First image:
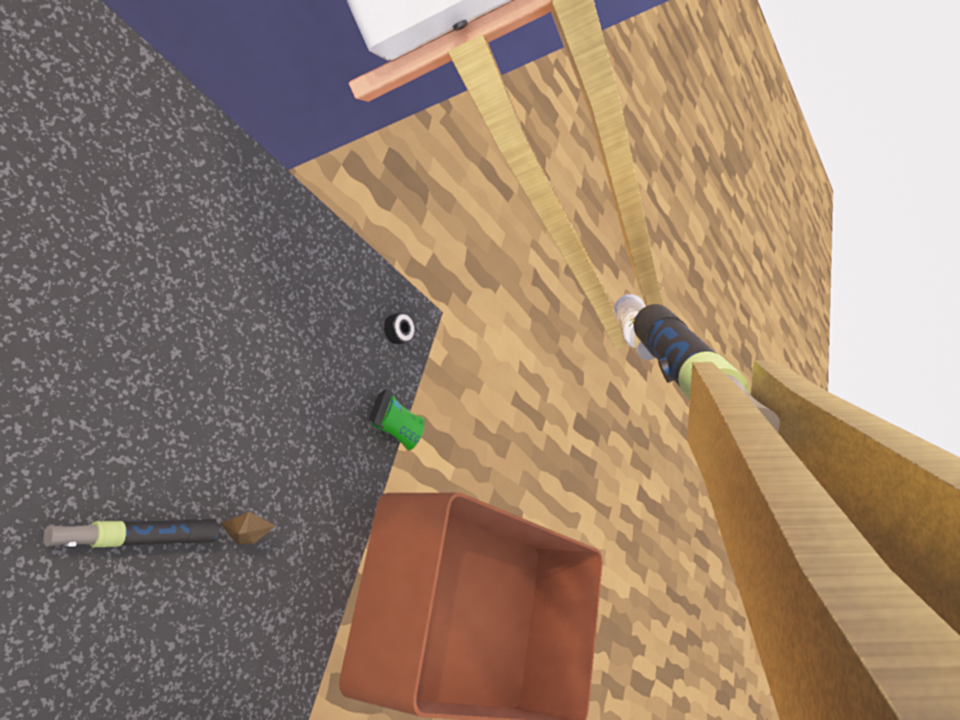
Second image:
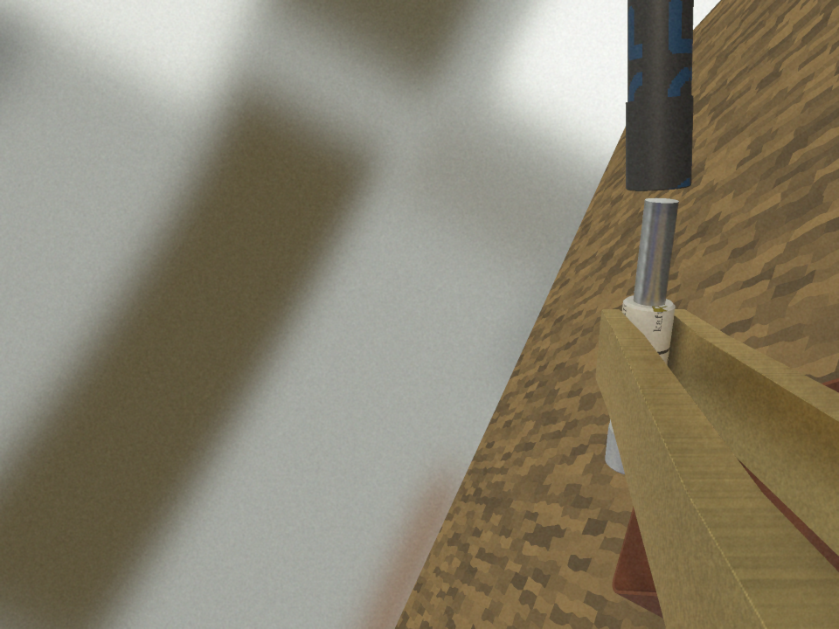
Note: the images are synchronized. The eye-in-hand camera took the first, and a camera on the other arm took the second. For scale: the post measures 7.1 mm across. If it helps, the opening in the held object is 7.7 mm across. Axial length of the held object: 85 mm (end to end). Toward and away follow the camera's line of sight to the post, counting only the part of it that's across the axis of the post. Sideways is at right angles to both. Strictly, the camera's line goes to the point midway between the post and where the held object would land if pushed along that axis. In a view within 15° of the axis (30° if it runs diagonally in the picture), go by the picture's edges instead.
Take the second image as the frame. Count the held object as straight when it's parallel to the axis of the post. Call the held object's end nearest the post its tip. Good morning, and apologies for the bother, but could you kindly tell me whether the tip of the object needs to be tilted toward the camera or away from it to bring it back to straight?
Away

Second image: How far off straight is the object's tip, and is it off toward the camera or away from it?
2.2°, toward the camera

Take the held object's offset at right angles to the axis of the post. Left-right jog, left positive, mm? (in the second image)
-1.1 mm

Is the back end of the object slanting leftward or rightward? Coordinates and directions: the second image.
It slants leftward.

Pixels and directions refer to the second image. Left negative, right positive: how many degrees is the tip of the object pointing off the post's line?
6.1°

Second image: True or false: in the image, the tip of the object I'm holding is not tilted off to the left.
True

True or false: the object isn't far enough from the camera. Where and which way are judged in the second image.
True

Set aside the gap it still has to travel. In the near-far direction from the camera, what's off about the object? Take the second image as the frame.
It's too near the camera.

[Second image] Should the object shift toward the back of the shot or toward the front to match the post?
Toward the back
